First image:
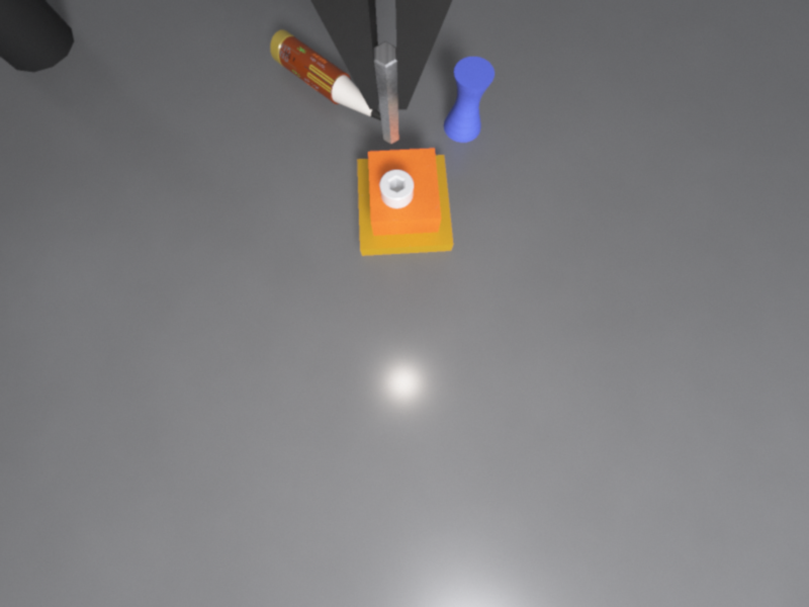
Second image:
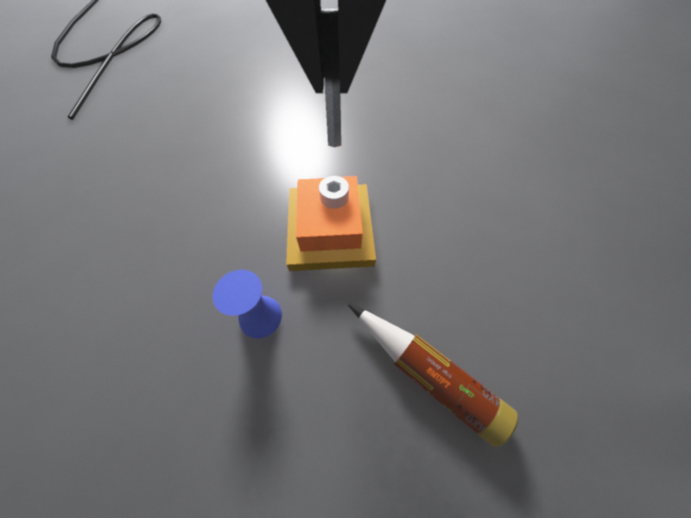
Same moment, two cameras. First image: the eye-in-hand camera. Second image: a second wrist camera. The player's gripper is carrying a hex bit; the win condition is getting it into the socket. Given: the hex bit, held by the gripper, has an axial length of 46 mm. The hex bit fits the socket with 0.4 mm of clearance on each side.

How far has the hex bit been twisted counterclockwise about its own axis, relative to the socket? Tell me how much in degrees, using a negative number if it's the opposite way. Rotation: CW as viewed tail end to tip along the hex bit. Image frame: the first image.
-3.5
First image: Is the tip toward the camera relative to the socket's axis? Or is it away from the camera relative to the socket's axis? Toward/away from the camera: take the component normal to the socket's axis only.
Away
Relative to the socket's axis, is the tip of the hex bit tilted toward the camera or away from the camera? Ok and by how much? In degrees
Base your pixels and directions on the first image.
15.0 degrees away
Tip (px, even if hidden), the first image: [391, 135]
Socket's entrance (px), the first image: [396, 184]
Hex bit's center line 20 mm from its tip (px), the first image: [389, 107]
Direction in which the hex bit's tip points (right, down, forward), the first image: [-0.01, -0.03, 1.00]
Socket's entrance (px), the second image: [333, 186]
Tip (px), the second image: [334, 144]
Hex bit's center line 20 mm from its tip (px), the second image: [332, 95]
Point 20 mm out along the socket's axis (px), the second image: [332, 158]
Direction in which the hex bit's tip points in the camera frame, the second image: [0.01, 0.68, 0.73]
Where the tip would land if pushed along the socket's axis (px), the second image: [336, 190]
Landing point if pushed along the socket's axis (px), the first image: [393, 179]
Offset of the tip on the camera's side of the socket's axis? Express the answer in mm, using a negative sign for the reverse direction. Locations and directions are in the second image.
2.4
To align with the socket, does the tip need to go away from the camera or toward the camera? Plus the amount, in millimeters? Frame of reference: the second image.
2.4 mm away
